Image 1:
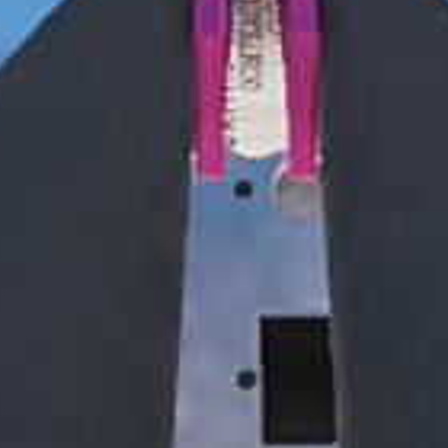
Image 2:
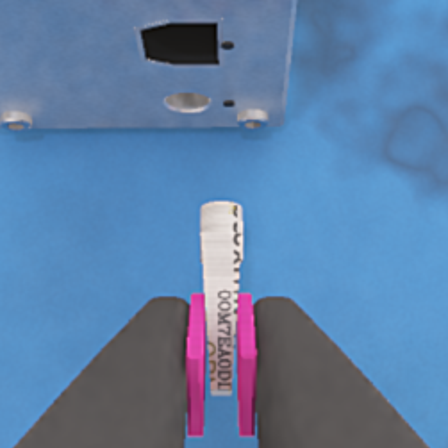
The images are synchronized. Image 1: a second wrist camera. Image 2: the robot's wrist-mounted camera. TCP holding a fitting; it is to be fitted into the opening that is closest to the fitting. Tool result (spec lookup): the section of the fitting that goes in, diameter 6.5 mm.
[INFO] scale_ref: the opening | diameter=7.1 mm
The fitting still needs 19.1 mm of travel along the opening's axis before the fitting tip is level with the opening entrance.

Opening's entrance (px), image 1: [309, 189]
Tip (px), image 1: [256, 127]
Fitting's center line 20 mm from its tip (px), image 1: [256, 11]
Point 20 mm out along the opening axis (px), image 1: [314, 91]
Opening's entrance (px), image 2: [187, 102]
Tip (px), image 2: [221, 207]
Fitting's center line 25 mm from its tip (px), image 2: [221, 367]
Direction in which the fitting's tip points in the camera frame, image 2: [0.00, -0.97, 0.24]
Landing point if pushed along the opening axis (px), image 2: [221, 94]
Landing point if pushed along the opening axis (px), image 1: [256, 218]

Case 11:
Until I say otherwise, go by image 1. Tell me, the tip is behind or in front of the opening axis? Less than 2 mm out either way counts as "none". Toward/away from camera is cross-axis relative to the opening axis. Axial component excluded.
In front

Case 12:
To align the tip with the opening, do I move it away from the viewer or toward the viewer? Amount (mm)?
Away, 3.5 mm

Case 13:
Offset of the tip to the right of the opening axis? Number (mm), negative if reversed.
-5.4

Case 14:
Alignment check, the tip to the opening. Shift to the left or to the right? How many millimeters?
Right, 5.4 mm

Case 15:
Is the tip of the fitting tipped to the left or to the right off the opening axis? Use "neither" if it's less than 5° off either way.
neither

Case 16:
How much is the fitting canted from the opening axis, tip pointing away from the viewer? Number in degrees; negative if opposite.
0

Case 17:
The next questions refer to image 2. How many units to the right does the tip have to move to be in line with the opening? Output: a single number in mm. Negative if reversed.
-5.4

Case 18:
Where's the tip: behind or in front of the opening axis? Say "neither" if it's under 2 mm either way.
In front

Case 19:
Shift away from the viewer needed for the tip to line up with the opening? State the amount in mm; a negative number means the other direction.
3.4
